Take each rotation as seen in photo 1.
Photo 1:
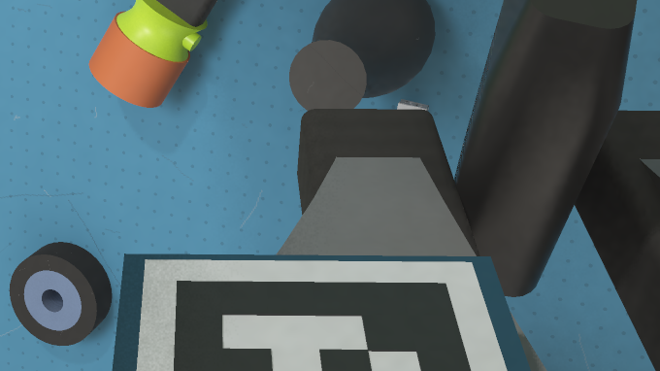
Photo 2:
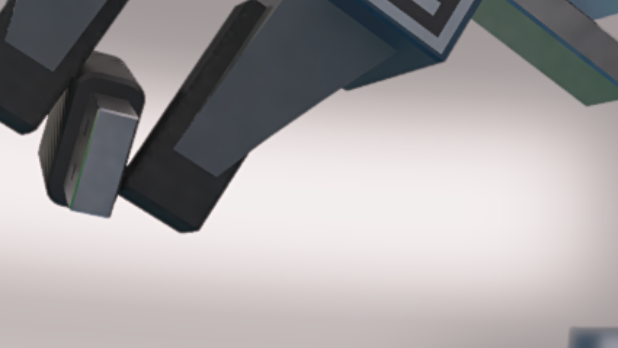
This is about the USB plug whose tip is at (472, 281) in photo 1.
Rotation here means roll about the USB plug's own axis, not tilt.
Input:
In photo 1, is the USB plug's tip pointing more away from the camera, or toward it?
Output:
away

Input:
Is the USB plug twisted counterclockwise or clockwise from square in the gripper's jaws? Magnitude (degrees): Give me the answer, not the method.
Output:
clockwise, 19.7 deg

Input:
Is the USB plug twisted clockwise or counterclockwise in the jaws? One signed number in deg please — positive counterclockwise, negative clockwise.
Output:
-19.7
